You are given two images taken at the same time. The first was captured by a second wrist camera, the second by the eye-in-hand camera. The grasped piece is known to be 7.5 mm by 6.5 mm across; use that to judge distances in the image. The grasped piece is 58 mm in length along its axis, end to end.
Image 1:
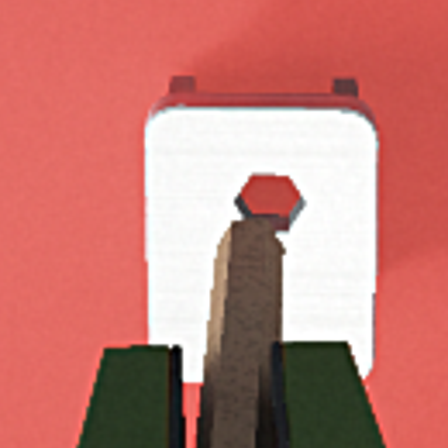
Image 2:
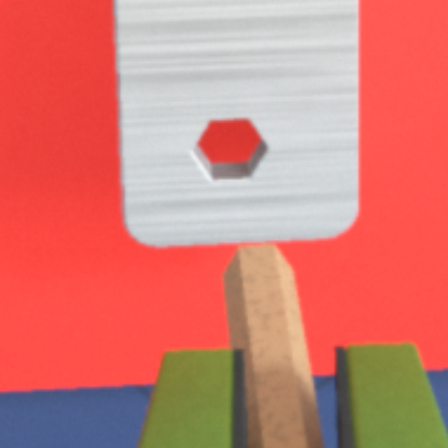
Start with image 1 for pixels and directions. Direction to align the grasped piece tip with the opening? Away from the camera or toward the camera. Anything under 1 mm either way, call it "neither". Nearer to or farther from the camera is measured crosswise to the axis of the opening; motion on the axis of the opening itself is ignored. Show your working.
Image 1: leading end at (250, 244), opening at (270, 203)
Image 2: leading end at (257, 270), opening at (230, 150)
Let g be the gap along the axis, d the offset away from image 1's camera, and s the offset to the right in image 1
s ≈ -2.0 mm
In image 1 it looks 4.4 mm out along the axis: 0.49 g + 0.87 d + 0.01 s = 4.4
In image 2 it looks 12.7 mm out along the axis: 0.47 g - 0.88 d - 0.11 s = 12.7
Solving: g = 17.6 mm, d = -4.8 mm
So: Away
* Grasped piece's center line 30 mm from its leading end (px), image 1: (238, 416)
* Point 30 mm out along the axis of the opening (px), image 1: (264, 350)
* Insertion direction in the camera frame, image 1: [0.07, -0.27, 0.96]
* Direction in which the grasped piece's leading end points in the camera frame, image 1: [0.08, -0.27, 0.96]
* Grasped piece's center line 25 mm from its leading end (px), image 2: (277, 417)
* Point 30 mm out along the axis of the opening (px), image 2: (247, 295)
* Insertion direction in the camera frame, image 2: [-0.06, -0.28, 0.96]
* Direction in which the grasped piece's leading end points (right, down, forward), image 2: [-0.06, -0.28, 0.96]
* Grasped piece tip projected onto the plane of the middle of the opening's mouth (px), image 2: (246, 187)
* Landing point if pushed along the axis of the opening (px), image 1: (254, 166)

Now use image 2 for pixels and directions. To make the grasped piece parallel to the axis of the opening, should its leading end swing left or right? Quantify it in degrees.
0°
